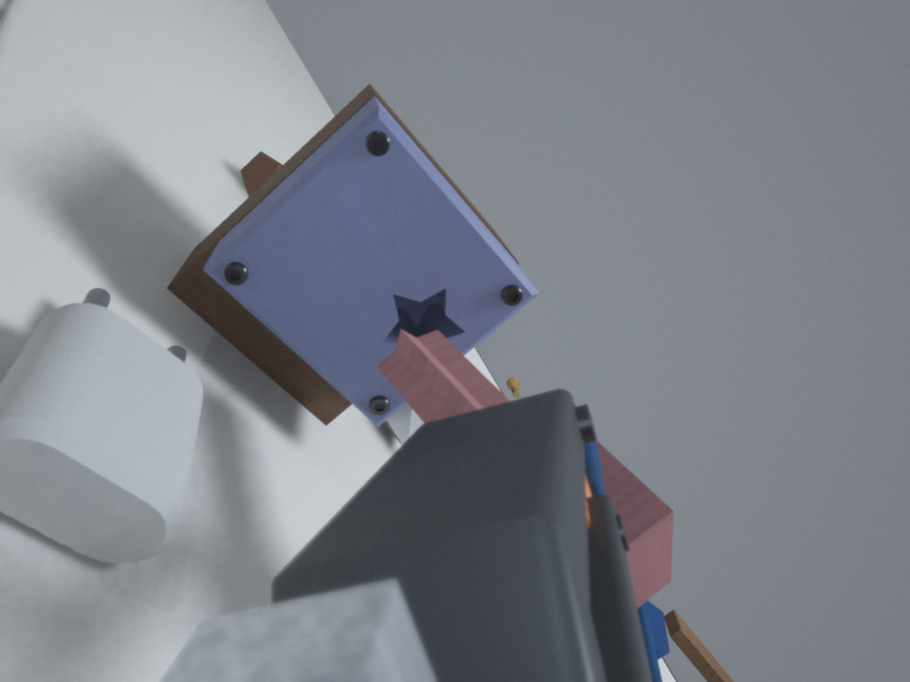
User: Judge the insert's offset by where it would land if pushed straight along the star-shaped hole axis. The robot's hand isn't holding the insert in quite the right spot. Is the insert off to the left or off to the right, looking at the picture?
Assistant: It's off to the left.
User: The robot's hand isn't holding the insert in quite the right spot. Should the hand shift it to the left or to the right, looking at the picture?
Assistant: It should shift it to the right.
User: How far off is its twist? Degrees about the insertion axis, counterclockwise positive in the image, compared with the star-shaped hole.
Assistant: -21.9
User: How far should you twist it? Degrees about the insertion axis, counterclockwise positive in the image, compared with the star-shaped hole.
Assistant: +21.9
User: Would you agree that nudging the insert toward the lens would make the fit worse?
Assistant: No
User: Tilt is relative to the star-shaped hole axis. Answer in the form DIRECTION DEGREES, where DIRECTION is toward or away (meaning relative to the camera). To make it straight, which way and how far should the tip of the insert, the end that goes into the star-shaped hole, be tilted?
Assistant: away 16.7
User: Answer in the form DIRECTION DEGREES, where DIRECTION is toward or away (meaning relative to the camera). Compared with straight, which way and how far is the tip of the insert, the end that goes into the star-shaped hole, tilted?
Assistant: toward 16.7
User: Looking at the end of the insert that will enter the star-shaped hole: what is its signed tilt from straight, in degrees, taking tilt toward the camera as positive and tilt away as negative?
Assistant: 16.7°
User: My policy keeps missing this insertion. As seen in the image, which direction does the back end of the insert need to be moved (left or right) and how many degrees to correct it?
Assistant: Left, 21.5 degrees
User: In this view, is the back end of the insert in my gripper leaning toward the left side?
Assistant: No
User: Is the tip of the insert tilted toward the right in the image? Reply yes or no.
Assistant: no
